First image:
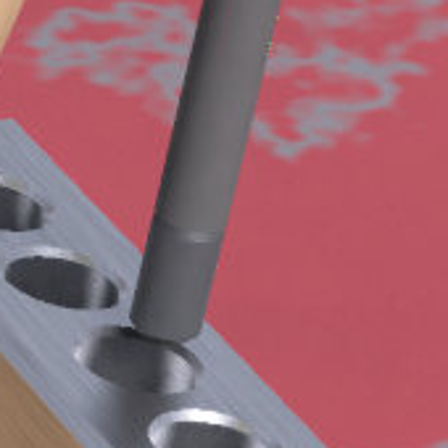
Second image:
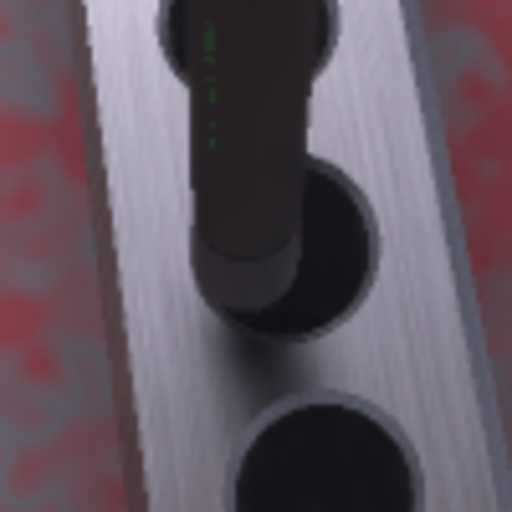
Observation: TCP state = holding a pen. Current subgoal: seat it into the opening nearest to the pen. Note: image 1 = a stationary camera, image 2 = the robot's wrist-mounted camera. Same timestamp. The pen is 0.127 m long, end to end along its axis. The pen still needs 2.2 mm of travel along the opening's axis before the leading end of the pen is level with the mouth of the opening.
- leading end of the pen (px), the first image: [163, 331]
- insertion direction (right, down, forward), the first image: [-0.19, 0.86, 0.47]
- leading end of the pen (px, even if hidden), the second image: [245, 261]
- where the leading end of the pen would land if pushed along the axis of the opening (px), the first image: [157, 351]
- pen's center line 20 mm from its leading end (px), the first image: [207, 146]
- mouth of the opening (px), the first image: [138, 359]
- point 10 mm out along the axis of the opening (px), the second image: [283, 198]
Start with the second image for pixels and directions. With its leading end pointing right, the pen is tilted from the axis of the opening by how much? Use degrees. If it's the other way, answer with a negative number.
-2
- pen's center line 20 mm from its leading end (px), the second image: [247, 162]
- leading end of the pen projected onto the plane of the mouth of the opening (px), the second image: [245, 271]
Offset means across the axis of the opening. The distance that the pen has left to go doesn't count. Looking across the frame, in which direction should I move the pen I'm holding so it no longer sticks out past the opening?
To the right.
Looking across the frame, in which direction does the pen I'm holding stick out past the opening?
To the left.
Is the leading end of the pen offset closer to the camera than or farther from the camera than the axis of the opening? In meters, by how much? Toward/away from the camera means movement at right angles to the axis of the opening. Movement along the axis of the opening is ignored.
0.002 m closer
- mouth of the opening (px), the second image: [284, 245]
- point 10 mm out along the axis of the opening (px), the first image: [162, 267]
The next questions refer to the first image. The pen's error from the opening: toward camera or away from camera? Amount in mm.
Away from camera, 3 mm.
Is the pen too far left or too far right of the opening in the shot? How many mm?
Right, 2 mm
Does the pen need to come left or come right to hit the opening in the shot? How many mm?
Left, 2 mm
